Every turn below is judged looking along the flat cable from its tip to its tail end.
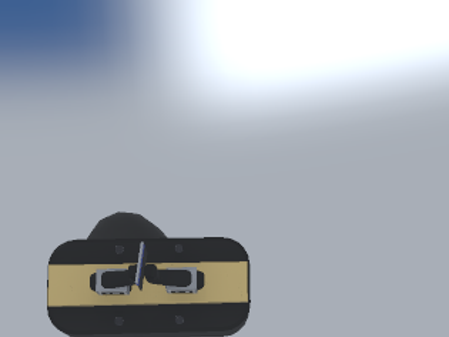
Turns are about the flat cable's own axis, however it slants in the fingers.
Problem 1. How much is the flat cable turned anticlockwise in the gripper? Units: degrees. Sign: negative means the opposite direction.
-8

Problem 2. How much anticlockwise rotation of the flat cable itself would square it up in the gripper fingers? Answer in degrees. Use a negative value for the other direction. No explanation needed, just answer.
8
